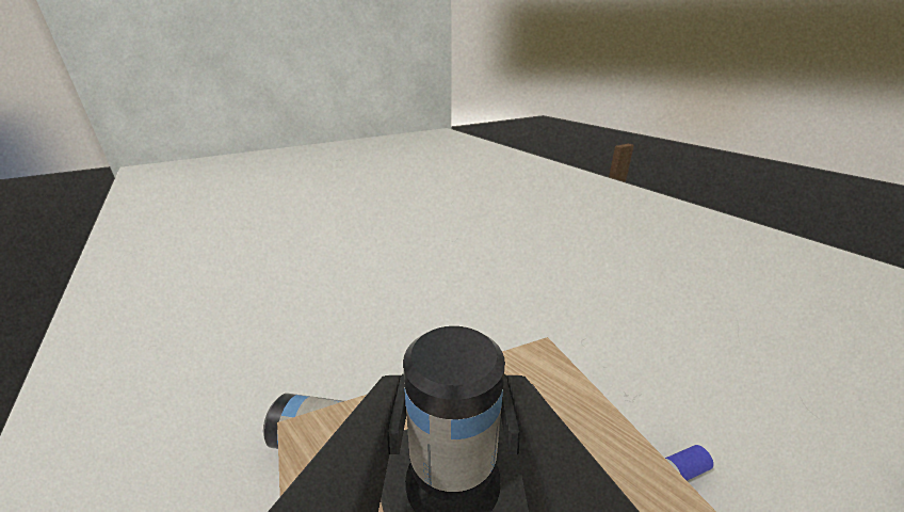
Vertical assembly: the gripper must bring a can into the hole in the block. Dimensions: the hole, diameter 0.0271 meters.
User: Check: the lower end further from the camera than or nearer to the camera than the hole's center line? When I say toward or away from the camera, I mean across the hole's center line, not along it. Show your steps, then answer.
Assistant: Lower end at [453, 461], hole at [453, 478]
Gap along the axis ≈ 4.2 mm
Pushed straight in, it lands at [453, 470]
Its miss has a component of 7.8 px further from the camera
Scale that way ≈ 3.41 px/mm
Offset = 7.8 / 3.41 = 2.3 mm
Answer: further

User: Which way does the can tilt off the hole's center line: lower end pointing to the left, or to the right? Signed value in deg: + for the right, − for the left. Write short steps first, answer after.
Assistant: Lower end at [453, 461]
30 mm back along its center line: [453, 385]
If it were straight, that would be at [453, 386]
The difference has a component of 0.8 px to the right
At about 4.05 px/mm, that's 0.8 / 4.05 = 0.2 mm
Its rear end leans asin(0.2 / 30) = 0° that way
Answer: 0

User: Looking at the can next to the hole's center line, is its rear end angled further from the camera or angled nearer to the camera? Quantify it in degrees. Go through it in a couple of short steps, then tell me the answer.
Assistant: If it were straight, the can would be seen about 33° from end-on
It's seen about 34° from end-on
Its rear end leans 34 - 33 = 1° further from the camera, so its lower end points nearer to the camera
Answer: further, 1°

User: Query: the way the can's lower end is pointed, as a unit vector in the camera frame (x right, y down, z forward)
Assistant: [-0.01, 0.88, 0.47]

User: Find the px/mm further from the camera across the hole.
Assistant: 3.5

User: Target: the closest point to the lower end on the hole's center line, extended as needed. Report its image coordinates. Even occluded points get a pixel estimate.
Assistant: [453, 469]
